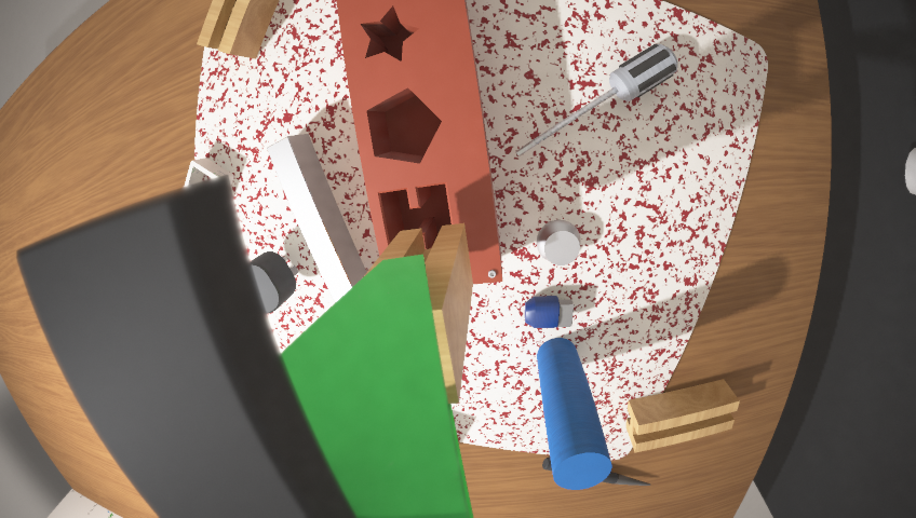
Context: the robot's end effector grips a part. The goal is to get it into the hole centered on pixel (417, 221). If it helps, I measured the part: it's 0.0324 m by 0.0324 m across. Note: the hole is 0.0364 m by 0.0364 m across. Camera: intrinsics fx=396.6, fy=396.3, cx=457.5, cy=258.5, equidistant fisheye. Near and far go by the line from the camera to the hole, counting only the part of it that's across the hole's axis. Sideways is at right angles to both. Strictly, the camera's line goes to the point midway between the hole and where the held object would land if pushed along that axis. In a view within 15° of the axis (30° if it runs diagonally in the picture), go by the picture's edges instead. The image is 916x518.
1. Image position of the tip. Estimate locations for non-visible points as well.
[437, 257]

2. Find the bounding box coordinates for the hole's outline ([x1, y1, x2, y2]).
[381, 185, 453, 254]

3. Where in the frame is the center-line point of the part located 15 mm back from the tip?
[432, 268]

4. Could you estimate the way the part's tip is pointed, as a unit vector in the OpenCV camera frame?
[0.08, -0.33, 0.94]

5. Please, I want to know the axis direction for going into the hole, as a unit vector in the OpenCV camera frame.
[0.08, -0.33, 0.94]

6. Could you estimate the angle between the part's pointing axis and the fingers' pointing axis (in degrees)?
5

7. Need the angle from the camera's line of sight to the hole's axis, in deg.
18

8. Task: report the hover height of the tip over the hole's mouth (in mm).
21.5

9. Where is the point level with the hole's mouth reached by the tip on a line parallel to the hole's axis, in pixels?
[442, 245]

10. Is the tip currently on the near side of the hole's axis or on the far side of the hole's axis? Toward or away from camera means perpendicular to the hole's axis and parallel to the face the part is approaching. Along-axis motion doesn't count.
Far side

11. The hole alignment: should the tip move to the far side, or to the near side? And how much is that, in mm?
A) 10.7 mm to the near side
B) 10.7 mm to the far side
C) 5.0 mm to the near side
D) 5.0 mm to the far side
C

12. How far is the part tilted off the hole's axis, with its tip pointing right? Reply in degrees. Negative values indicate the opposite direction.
0

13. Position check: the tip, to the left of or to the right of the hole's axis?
Right

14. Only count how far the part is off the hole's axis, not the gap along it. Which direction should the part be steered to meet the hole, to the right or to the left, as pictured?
It should be steered to the left.

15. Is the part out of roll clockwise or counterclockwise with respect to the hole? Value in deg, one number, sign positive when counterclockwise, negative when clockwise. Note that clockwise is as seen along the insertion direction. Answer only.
0
